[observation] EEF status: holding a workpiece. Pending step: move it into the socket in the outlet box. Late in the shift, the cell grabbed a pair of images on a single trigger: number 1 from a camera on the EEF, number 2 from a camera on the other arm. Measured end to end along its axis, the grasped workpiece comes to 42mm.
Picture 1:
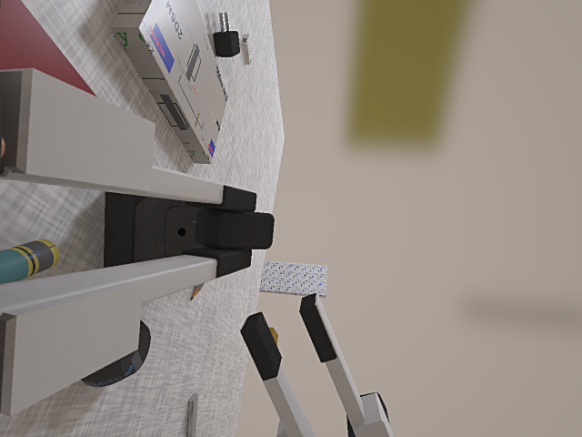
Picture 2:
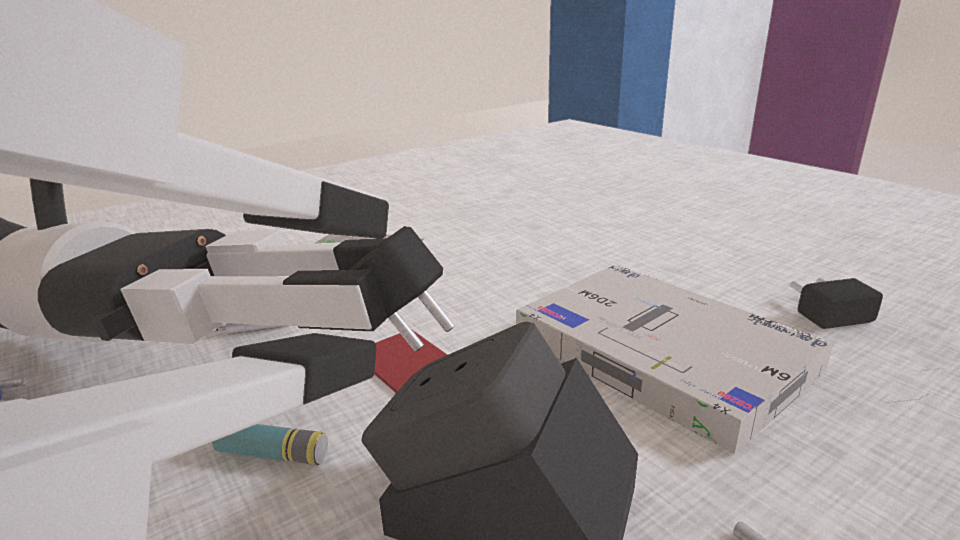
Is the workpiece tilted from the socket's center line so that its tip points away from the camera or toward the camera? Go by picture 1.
Away
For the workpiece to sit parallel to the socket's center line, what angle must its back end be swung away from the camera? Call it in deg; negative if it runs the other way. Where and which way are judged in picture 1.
6
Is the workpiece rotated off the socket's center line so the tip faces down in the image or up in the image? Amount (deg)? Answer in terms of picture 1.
Up, 1°
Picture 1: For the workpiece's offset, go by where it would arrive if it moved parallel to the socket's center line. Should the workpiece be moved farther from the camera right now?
No
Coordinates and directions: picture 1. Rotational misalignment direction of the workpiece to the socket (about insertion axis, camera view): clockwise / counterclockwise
clockwise
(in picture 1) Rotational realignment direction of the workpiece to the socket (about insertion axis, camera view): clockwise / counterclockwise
counterclockwise
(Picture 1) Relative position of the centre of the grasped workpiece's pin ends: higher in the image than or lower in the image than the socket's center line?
Higher
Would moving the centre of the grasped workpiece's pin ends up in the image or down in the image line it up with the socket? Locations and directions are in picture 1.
Down
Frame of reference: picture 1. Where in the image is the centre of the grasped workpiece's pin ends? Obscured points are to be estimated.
[209, 224]
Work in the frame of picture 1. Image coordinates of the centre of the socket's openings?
[195, 231]
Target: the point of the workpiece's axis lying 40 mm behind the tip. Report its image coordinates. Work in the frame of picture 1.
[246, 230]
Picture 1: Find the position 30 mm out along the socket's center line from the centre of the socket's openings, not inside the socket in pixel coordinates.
[223, 237]
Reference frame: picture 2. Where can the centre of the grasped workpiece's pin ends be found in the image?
[434, 339]
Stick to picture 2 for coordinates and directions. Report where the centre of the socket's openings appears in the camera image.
[442, 374]
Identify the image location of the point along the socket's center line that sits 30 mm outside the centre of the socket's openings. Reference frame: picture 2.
[398, 311]
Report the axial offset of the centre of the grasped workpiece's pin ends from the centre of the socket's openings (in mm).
12 mm
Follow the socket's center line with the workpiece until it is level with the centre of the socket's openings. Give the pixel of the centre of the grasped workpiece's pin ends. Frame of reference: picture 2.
[452, 364]
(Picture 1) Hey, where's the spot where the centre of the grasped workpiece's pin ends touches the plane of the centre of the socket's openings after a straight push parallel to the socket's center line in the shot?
[198, 222]
